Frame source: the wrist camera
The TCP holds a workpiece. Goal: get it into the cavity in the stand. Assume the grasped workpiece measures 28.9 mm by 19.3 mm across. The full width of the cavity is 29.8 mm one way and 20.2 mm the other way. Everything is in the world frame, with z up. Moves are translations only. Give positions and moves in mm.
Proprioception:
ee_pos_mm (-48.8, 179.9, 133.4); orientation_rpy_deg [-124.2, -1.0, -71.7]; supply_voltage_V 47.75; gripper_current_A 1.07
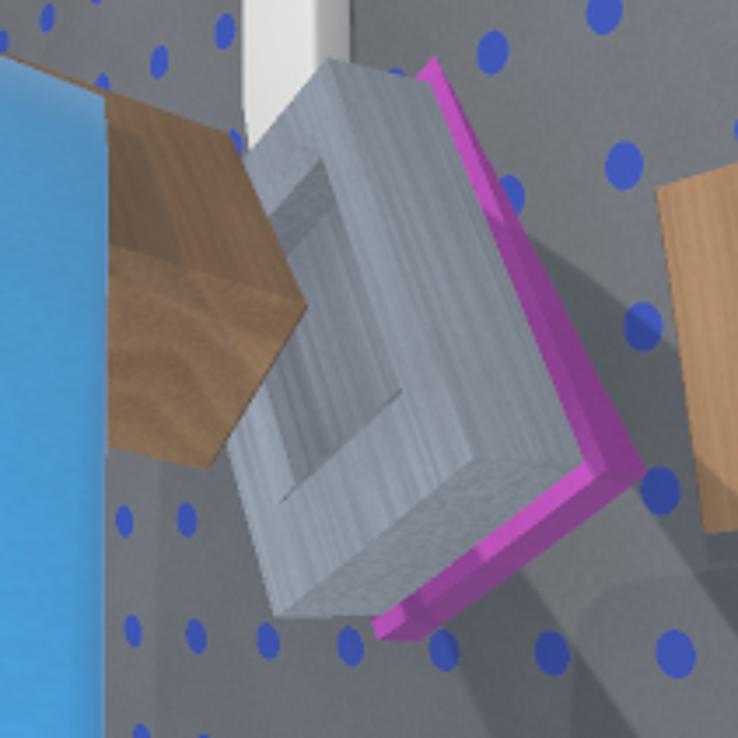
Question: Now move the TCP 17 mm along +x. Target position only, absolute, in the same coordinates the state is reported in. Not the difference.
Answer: (-31.8, 179.9, 133.4)
